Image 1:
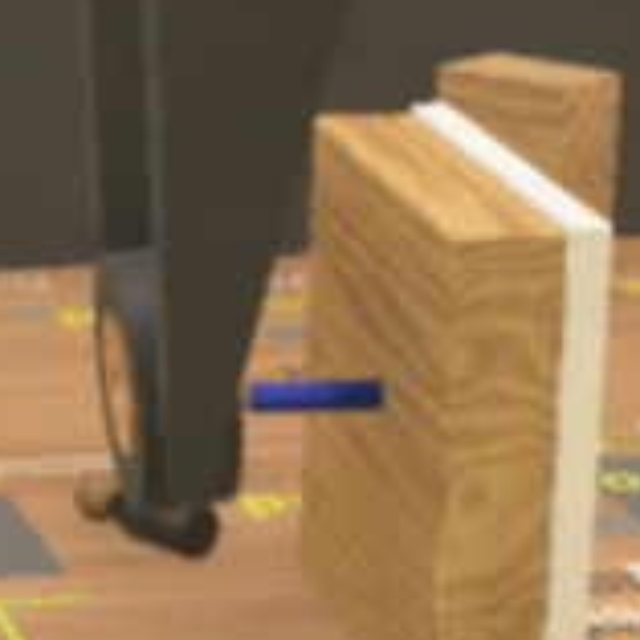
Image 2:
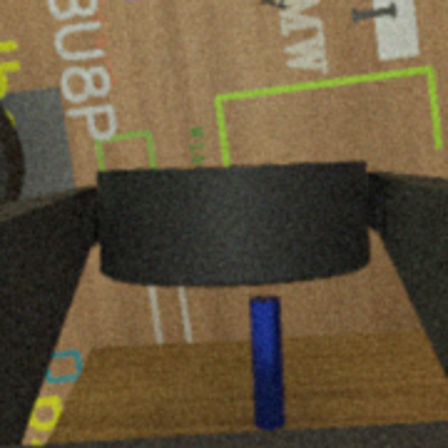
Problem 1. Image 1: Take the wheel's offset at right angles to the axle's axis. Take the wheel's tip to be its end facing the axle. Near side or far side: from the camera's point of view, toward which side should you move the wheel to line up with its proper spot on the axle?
Far side
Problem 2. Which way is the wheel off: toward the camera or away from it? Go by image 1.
Toward the camera, 6.8 mm.
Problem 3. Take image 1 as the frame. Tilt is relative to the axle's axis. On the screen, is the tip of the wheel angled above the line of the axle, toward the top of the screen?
Yes
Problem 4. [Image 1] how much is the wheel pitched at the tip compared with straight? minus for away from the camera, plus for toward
+2°
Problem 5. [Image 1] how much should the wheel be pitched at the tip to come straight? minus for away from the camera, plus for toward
-2°
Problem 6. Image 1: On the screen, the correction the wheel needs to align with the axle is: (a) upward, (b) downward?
(b) downward
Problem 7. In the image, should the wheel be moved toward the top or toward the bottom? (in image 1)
Bottom
